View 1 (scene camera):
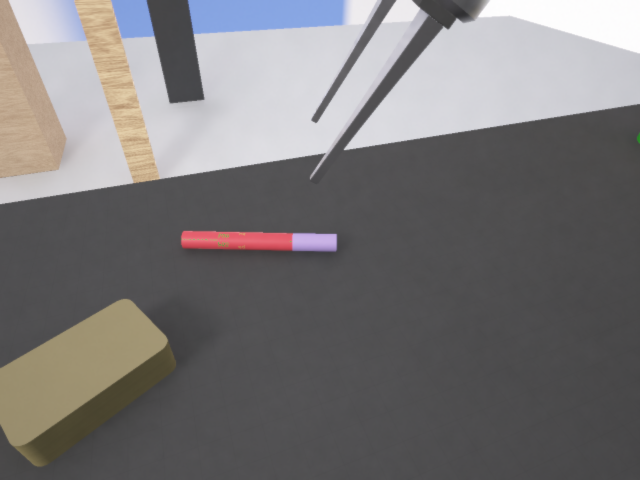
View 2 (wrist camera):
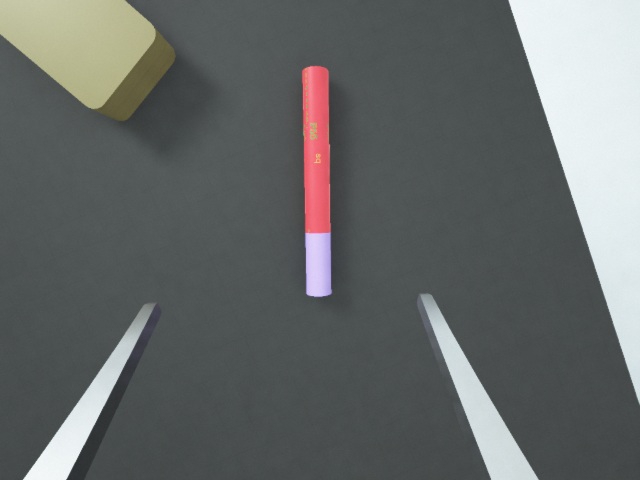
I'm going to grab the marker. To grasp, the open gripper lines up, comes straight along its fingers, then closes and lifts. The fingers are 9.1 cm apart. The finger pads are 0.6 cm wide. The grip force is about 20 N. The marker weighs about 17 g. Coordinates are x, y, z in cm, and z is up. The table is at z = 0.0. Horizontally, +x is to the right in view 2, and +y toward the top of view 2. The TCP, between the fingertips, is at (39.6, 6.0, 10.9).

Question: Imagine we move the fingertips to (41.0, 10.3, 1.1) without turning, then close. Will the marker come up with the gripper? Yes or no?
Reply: Yes

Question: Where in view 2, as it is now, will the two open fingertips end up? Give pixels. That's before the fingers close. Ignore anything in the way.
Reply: (250, 196) and (394, 192)

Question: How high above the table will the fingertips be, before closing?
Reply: 1.1 cm
